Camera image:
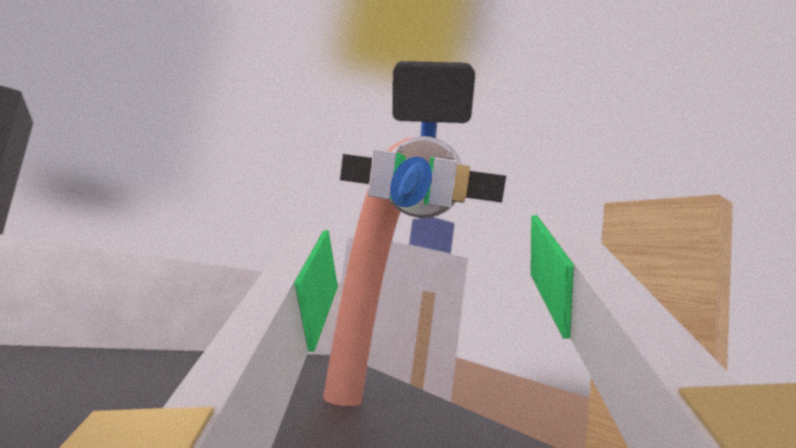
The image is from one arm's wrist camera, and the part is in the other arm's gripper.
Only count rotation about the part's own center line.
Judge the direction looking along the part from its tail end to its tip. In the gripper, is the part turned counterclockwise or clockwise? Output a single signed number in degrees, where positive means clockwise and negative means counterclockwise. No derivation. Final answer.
-19
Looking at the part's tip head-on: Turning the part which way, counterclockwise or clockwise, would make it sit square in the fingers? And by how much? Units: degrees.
counterclockwise, 19°
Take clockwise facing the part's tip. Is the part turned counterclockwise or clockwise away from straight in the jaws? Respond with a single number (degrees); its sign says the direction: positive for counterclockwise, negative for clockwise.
-19
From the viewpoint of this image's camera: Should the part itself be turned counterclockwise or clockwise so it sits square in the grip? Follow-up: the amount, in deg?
counterclockwise, 19°
